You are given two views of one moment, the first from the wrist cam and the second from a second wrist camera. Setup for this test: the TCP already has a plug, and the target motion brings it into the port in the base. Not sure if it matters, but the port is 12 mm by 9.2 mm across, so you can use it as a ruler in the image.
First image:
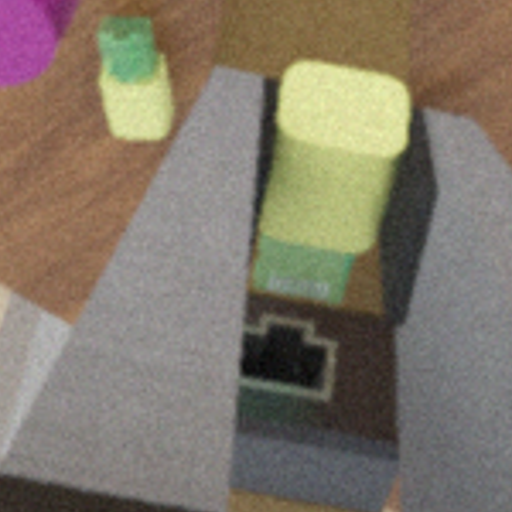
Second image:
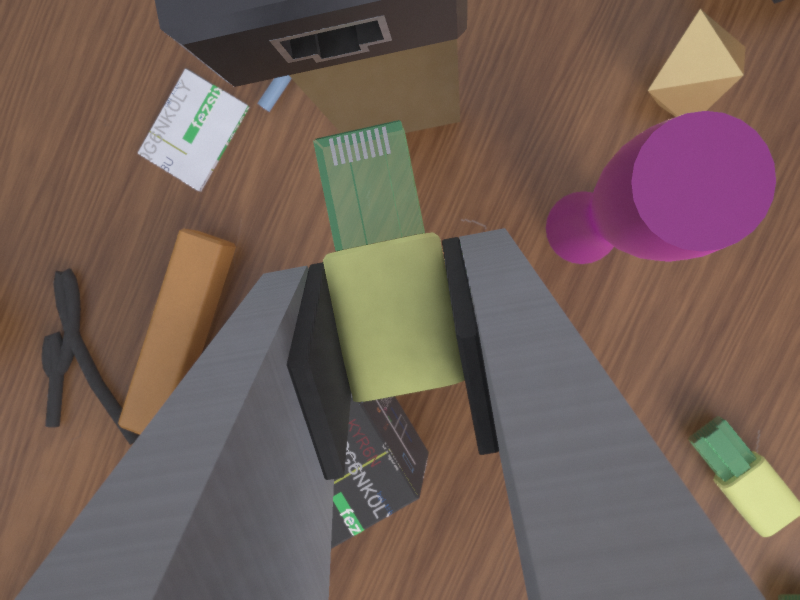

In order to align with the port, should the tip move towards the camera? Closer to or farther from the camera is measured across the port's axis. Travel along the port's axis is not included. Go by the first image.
yes

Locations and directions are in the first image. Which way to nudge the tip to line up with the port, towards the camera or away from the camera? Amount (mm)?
towards, 6.4 mm

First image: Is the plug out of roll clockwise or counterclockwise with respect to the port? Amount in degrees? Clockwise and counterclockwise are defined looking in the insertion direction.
clockwise, 1°

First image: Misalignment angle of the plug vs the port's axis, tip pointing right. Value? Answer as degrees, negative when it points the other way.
1
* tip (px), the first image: [298, 275]
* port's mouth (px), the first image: [282, 361]
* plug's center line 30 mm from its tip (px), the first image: [338, 130]
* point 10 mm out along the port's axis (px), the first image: [295, 320]
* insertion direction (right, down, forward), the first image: [-0.19, 0.74, 0.65]
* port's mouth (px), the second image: [333, 40]
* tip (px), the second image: [359, 134]
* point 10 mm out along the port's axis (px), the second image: [348, 120]
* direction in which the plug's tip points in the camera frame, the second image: [-0.20, -0.98, -0.02]
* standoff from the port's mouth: 10.5 mm
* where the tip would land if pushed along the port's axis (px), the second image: [345, 55]
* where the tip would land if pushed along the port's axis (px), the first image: [285, 318]

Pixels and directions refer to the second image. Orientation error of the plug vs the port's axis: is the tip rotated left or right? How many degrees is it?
left, 1°

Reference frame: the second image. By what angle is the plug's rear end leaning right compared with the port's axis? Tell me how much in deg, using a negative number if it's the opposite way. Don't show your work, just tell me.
1
